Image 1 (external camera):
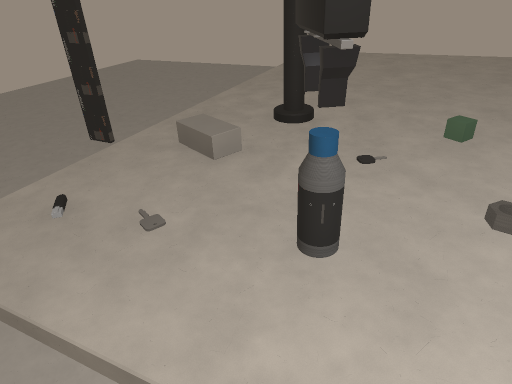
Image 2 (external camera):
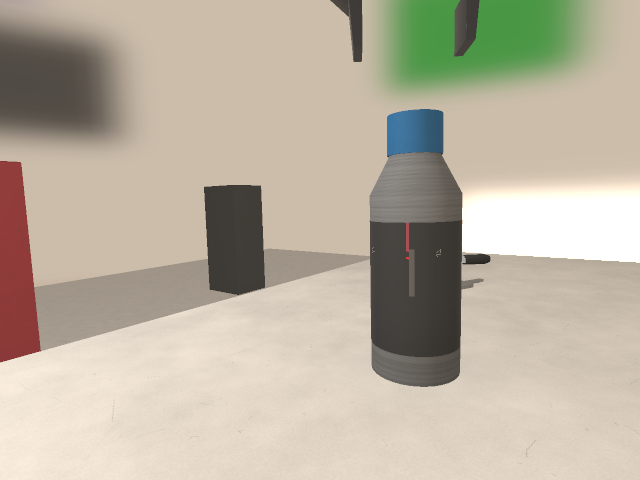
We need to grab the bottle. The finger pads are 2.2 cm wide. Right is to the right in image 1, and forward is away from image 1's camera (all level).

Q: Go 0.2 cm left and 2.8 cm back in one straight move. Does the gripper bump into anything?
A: No
